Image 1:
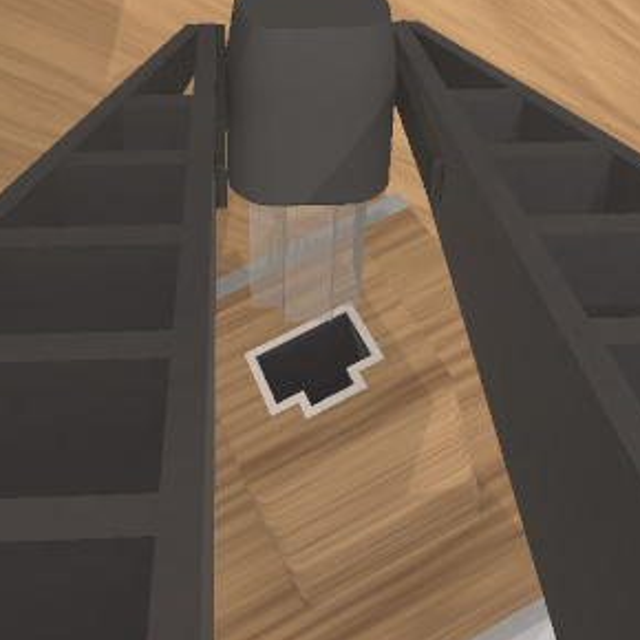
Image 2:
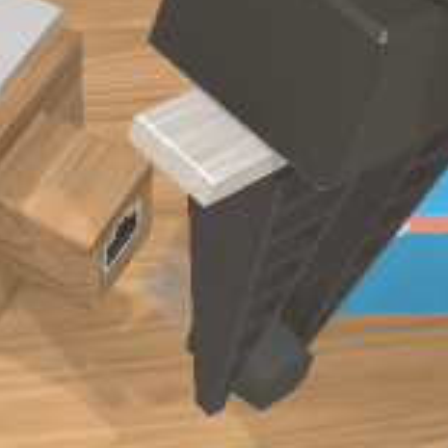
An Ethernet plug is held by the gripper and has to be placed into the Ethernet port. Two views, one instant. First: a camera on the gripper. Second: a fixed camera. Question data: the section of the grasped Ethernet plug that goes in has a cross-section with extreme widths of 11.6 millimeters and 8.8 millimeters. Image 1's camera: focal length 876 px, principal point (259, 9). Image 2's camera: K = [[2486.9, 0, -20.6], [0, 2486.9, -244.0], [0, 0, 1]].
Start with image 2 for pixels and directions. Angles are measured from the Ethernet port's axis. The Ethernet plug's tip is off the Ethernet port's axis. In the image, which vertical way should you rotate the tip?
Down

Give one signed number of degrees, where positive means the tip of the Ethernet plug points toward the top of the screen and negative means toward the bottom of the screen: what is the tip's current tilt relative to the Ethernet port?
15

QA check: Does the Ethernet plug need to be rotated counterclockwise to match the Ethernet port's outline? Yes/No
Yes

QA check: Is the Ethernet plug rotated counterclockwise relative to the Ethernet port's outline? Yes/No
No

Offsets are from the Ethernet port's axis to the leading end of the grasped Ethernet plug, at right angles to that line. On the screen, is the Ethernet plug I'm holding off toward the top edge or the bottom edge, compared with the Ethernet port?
bottom

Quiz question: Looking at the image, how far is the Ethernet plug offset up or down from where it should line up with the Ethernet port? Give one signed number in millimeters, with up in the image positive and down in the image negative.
-2.0 mm

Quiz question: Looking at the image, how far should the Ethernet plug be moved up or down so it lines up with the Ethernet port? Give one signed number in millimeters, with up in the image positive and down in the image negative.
+2.0 mm

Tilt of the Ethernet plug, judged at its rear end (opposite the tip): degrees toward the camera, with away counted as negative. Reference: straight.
7°

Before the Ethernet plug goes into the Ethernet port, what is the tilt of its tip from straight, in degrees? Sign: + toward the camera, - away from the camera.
-7°

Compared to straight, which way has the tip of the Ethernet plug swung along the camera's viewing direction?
Away from the camera
